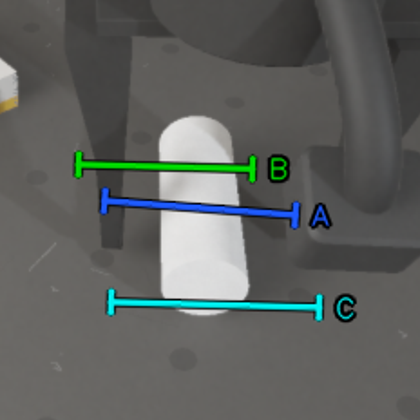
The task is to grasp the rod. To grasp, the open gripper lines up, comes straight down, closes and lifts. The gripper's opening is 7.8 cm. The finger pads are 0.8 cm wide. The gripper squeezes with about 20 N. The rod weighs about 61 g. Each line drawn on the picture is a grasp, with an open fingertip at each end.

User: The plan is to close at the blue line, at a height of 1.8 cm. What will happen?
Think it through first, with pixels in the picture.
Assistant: Open fingertips: [104, 200] and [295, 215]
Way in: clear.
The fingers overlap it by 1.4 cm from their tips.
Width at the pads: 3.1 cm
Once gripped, the pads press on it about 5° from head-on.
Weight: about 61 g
Center of mass: [199, 209], 0.1 cm horizontally from the middle of where it's gripped
The pads can hold that.
Answer: It's held firmly, and lifts cleanly.
